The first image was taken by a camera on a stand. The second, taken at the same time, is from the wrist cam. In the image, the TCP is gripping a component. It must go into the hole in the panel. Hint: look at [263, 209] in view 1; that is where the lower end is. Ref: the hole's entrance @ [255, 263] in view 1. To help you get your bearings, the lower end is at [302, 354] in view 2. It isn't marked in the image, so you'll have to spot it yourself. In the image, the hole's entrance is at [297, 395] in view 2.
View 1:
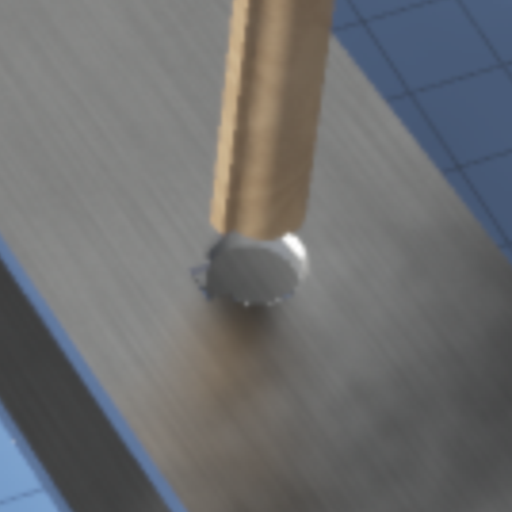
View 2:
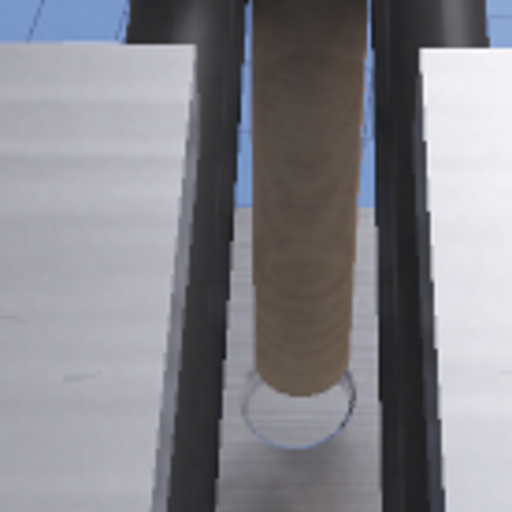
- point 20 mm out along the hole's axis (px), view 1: [274, 139]
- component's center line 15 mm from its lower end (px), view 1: [276, 108]
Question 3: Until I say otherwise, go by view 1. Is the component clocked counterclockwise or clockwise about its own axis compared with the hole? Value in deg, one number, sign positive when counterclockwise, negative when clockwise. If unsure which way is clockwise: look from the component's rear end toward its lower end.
2
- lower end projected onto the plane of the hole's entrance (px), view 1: [256, 256]
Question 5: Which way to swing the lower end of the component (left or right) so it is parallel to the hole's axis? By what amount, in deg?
1° left
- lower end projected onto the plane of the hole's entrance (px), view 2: [305, 401]
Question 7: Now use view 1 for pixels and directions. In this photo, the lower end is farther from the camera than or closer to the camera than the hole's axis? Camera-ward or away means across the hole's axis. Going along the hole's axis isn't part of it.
farther
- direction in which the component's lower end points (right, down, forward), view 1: [0.02, 0.66, 0.75]
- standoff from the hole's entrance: 8 mm
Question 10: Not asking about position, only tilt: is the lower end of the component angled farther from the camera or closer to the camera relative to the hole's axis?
closer
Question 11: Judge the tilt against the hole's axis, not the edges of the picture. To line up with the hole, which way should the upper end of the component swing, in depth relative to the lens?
Toward the lens
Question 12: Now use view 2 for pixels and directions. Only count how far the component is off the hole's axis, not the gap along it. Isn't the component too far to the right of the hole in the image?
Yes
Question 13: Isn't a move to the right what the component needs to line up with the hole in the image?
No
